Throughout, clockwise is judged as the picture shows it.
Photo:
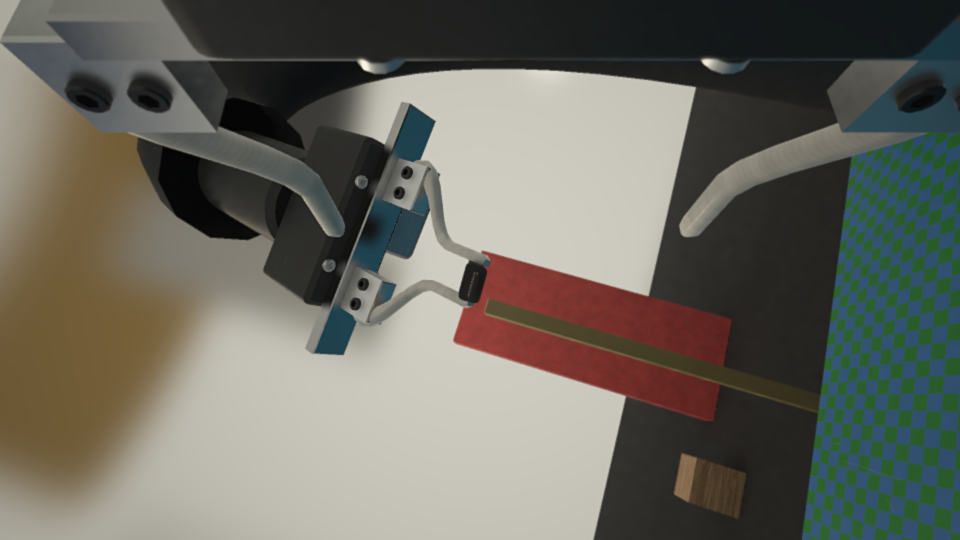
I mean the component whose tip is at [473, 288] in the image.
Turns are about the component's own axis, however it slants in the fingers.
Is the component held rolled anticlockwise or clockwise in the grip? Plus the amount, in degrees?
anticlockwise, 6.4 degrees
